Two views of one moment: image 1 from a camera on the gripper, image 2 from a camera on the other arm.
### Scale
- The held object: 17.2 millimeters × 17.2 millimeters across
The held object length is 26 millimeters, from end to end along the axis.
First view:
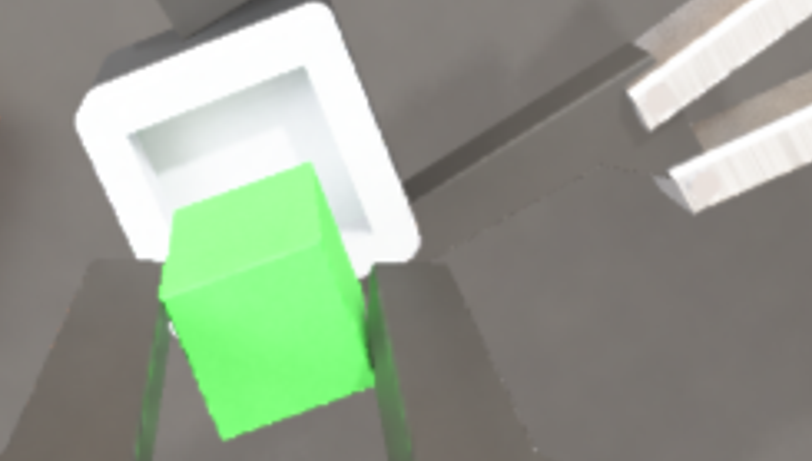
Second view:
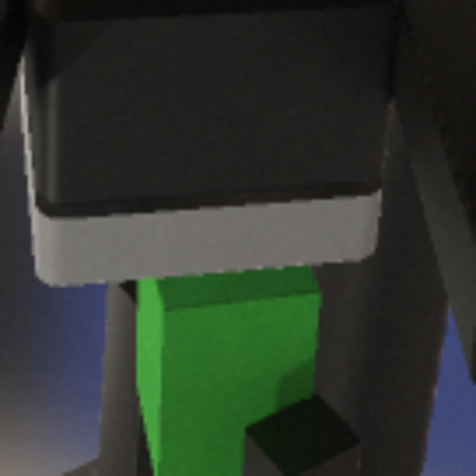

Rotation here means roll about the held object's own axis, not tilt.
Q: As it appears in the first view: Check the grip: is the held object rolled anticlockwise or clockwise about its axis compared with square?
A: anticlockwise
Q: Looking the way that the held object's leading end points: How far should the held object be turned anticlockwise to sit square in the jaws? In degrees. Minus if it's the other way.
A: -22.1
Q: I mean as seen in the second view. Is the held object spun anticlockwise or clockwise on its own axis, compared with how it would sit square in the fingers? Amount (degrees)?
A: 22.1° clockwise
